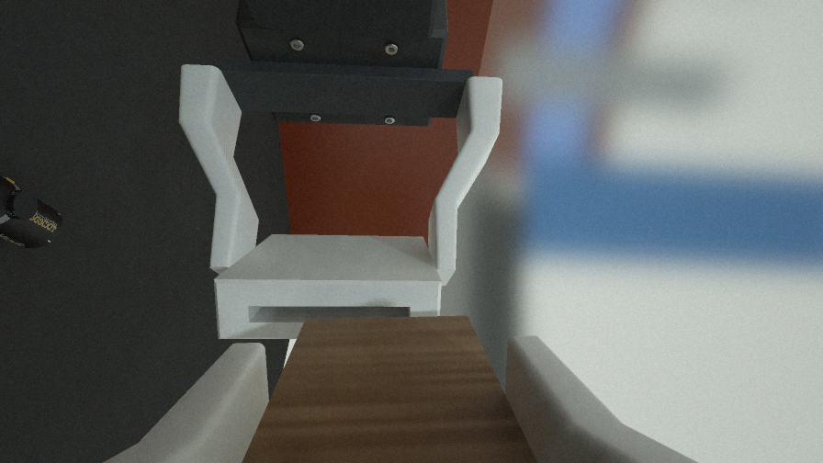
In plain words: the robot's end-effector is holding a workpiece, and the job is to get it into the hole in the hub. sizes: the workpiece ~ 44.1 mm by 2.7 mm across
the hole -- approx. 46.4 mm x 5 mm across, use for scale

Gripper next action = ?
Shift the workpiece 16.1 mm to the left and 3.7 mm further from the camera. Then guide it straight in.

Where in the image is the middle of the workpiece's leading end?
(387, 321)

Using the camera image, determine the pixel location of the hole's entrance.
(330, 314)

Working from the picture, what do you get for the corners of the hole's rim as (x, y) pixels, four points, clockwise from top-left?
(248, 306), (410, 306), (409, 322), (248, 322)

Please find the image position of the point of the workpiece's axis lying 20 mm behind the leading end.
(388, 359)

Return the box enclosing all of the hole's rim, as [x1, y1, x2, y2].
[248, 306, 410, 322]

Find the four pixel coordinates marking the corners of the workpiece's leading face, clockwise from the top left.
(305, 319), (467, 315), (467, 324), (305, 328)

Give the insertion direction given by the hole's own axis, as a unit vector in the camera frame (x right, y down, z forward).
[-0.06, -0.20, 0.98]

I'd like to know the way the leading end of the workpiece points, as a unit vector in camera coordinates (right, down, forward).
[-0.06, -0.22, 0.97]

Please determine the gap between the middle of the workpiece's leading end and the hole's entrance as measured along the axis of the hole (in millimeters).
7.9 mm

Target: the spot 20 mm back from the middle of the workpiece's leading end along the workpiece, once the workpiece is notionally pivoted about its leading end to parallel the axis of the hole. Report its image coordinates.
(387, 358)

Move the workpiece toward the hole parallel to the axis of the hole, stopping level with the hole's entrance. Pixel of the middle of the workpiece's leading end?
(387, 310)
